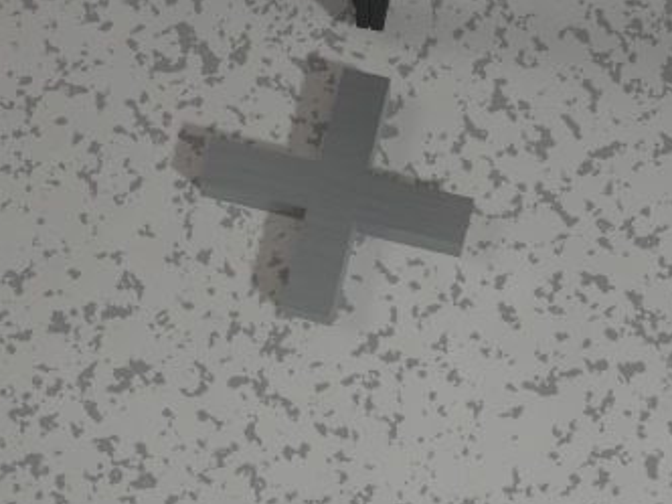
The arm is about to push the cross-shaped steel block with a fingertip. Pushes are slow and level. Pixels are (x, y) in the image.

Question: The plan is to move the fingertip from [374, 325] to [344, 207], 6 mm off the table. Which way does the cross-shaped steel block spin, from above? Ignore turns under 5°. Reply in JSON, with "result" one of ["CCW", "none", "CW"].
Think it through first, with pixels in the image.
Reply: In the image, it goes mostly up.
The center of mass is at [337, 198].
The push's line passes through the center of mass.
Pushing up, through the center of mass, slides it with almost no turn.
Answer: {"result": "none"}
